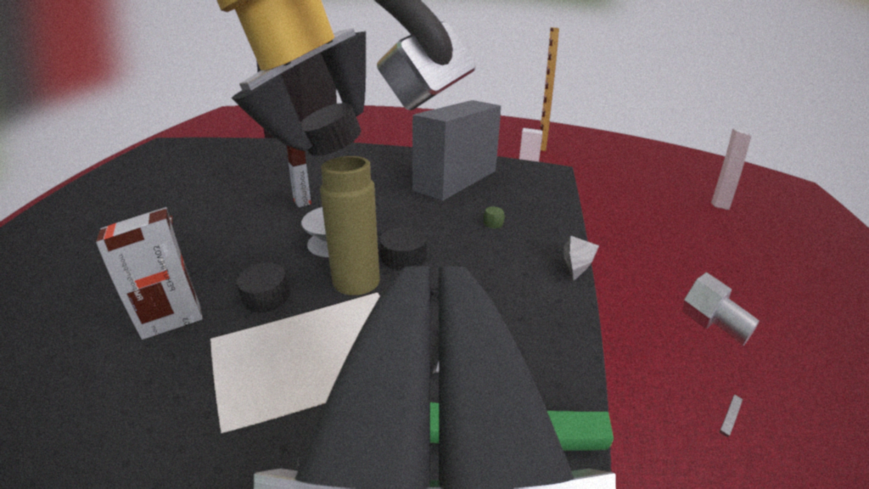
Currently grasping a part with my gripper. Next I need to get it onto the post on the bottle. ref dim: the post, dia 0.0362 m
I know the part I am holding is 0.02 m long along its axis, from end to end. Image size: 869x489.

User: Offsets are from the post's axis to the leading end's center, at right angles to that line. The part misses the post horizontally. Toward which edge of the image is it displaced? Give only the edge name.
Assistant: left
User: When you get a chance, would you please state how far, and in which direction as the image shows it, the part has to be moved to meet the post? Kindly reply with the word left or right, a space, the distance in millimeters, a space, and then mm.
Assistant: right 6.7 mm
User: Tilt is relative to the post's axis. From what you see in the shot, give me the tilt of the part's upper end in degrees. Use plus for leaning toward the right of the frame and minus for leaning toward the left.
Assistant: -17.6°
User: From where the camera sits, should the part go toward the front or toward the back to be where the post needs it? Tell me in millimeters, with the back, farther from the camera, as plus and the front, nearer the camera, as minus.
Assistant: -9.3 mm
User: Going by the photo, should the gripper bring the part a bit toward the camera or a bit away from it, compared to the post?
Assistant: A bit toward the camera, 9.3 mm.
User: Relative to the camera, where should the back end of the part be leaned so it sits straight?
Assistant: Away from the camera
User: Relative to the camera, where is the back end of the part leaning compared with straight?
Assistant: Toward the camera
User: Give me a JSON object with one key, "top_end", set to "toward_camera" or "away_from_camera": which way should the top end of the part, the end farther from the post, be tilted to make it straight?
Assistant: {"top_end": "away_from_camera"}
